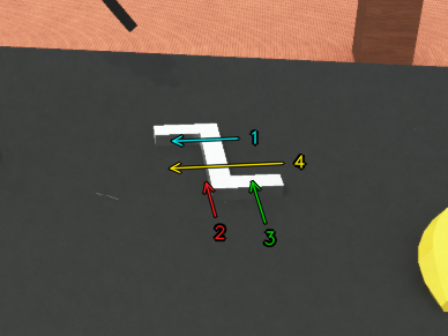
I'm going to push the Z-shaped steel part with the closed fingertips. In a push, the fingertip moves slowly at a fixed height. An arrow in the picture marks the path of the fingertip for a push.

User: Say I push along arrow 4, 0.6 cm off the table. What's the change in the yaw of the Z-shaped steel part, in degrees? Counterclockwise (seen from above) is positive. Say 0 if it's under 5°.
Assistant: -22
